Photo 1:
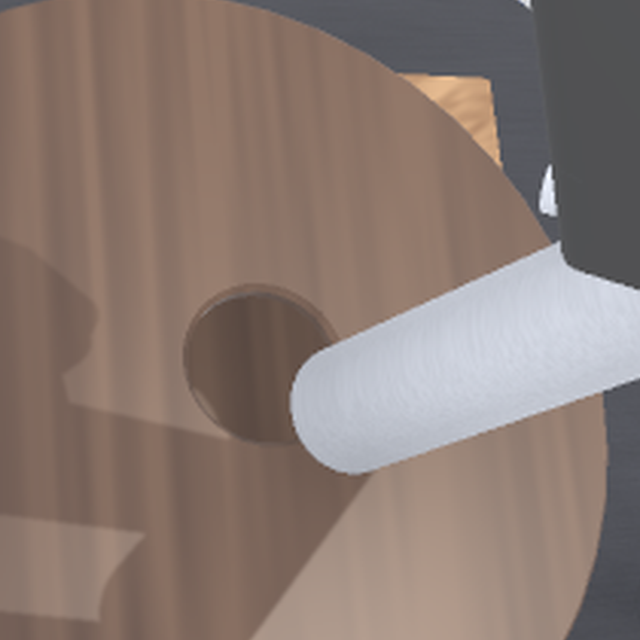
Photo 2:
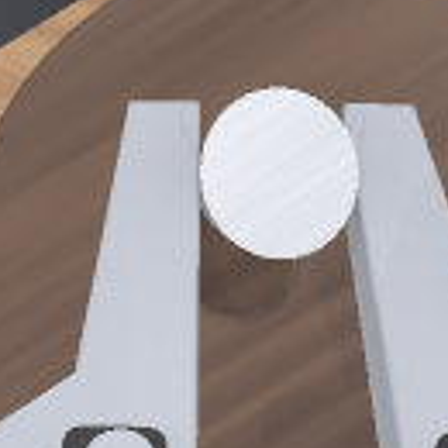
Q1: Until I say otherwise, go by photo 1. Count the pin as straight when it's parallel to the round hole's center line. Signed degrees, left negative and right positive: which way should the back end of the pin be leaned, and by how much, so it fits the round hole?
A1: -9°

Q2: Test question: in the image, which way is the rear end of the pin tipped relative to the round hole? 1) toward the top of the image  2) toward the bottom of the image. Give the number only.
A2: 2

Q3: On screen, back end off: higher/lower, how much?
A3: Lower, 5°

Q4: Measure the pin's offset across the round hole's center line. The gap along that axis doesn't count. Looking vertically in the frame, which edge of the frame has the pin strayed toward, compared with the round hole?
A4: The bottom edge

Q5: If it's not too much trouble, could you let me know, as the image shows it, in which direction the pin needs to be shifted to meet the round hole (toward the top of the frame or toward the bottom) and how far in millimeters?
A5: Toward the top of the frame, 5 mm

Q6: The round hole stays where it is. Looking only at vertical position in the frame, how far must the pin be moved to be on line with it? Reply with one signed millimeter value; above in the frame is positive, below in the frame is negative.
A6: +5 mm

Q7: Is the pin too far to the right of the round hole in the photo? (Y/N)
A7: Y

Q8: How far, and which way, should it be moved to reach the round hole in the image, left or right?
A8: 8 mm left
